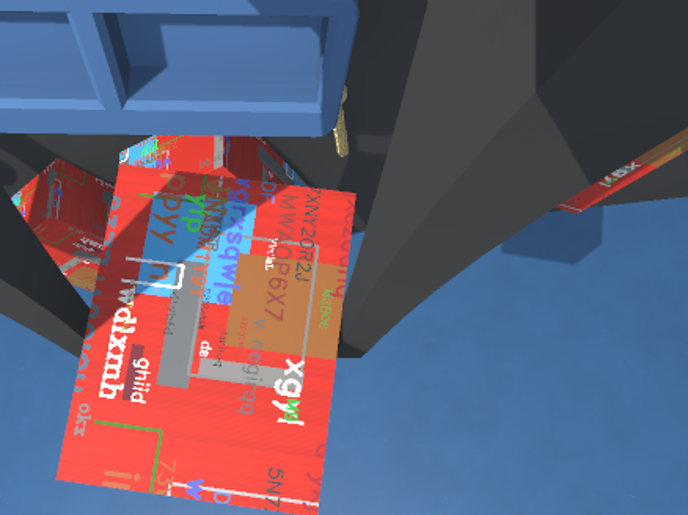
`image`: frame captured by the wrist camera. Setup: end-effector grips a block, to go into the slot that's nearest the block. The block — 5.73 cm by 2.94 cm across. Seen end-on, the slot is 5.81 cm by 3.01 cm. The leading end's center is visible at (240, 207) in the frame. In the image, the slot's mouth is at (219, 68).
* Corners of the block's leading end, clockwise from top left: (119, 163), (356, 192), (340, 243), (145, 218)
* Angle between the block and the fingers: 93°
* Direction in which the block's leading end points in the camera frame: [0.14, -0.97, 0.18]
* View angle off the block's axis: 64°
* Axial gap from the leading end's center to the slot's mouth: 43 mm
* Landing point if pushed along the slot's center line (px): (241, 75)
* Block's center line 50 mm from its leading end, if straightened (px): (238, 389)
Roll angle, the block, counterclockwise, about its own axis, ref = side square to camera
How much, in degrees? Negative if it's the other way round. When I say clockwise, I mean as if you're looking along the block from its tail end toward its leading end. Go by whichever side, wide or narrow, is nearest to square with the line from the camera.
7
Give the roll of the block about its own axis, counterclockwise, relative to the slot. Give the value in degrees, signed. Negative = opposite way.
1
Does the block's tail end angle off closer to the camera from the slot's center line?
No
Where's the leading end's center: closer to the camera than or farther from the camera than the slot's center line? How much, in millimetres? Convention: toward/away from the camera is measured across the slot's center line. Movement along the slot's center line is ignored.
Farther, 2 mm
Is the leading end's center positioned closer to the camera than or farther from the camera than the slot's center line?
Farther
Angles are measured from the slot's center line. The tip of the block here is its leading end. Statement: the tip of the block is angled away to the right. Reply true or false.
true
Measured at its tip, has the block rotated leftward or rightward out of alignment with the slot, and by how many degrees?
Rightward, 8°
